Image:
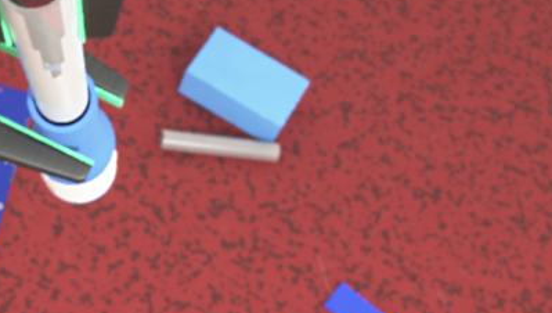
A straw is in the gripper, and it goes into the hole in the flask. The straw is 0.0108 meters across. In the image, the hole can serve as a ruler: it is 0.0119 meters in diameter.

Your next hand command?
It's lined up and straight, so slide it straight in.

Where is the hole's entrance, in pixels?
x=62, y=98

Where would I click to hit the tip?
x=61, y=96

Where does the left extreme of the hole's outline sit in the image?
x=33, y=98

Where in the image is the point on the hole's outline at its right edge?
x=90, y=98

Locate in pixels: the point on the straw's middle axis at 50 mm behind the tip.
x=43, y=20

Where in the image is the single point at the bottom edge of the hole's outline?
x=62, y=126

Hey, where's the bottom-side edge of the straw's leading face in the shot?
x=61, y=122

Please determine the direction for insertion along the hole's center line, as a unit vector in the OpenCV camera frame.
[-0.01, 0.02, 1.00]

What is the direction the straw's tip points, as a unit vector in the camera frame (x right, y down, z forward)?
[-0.01, 0.02, 1.00]

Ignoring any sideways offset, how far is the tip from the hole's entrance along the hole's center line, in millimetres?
Hard to tell when looking along the axis: roughly 0 to 14 mm. A side view would help.

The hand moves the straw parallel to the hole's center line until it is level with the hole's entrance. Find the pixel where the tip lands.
x=61, y=96

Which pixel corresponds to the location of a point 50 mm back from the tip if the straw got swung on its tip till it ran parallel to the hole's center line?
x=43, y=19

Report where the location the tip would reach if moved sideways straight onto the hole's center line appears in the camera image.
x=62, y=97
